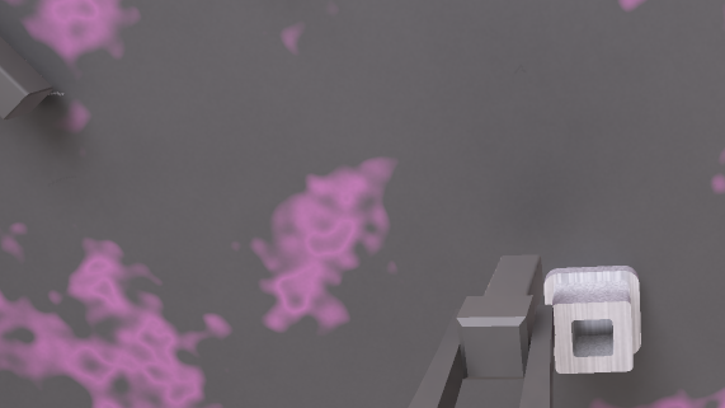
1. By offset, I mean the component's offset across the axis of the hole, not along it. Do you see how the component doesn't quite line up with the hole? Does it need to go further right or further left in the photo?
It needs to go further right.
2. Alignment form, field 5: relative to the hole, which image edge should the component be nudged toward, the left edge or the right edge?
Right edge
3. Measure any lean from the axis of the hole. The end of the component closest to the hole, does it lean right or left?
It leans right.
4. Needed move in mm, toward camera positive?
-11.8 mm
